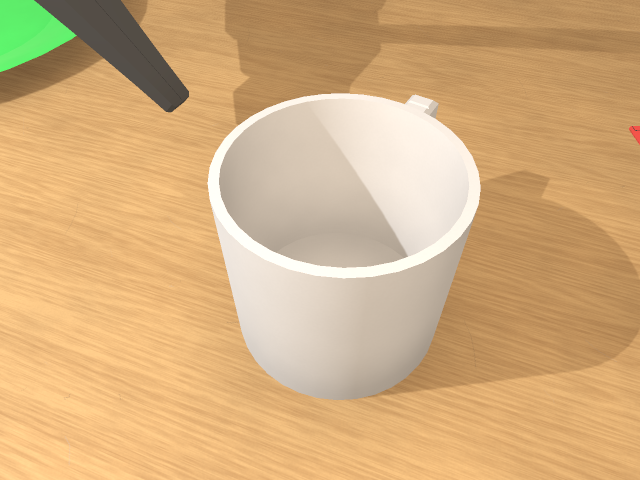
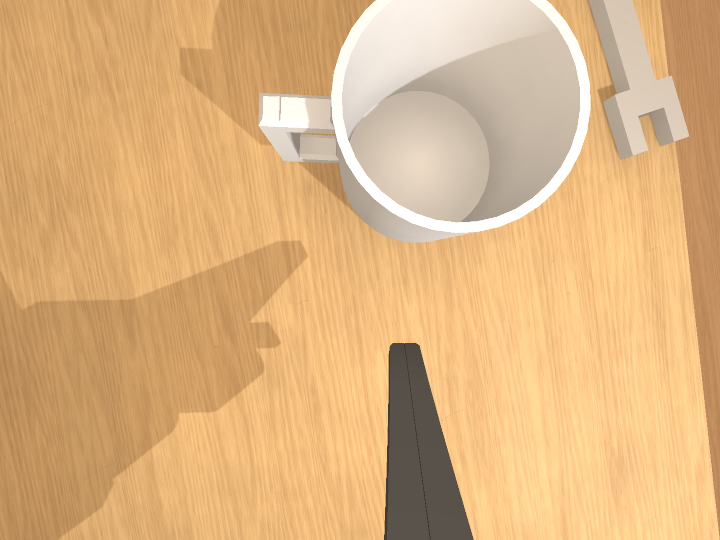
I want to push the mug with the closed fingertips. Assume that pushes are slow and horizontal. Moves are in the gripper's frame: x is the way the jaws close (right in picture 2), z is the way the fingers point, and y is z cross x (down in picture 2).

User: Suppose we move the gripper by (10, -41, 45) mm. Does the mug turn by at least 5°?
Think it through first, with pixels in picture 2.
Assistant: The push goes from (403, 346) to (427, 183).
In picture 2, it goes mostly up.
The center of mass is at (417, 146). Projected to the push's height, it's at (434, 117).
The push's line passes through the center of mass.
Pushing up, through the center of mass, slides it with almost no turn.
Answer: No.

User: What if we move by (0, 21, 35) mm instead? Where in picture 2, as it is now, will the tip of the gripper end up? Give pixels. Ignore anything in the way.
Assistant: (391, 302)
